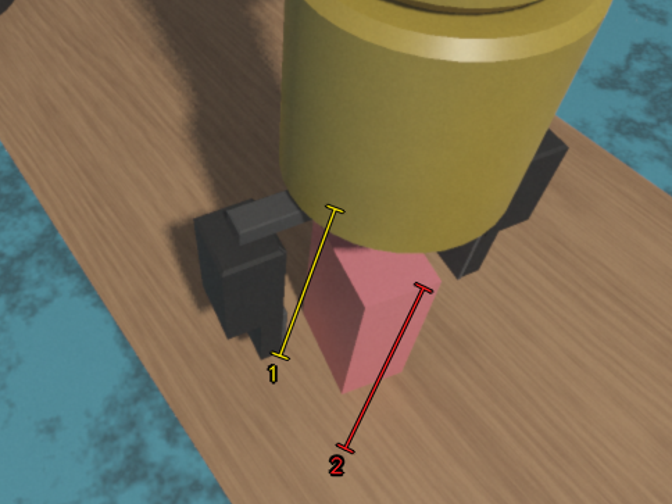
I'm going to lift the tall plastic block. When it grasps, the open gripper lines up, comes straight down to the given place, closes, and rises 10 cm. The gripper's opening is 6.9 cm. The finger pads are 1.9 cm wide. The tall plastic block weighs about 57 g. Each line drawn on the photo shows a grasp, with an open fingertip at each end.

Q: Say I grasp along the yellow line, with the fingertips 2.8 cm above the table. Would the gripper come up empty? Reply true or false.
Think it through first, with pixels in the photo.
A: Open fingertips: (280, 355) and (335, 208)
Way in: clear.
The fingers overlap it by 3.8 cm from their tips.
They meet a corner or a slope.
That's too steep for friction to hold.
Answer: true
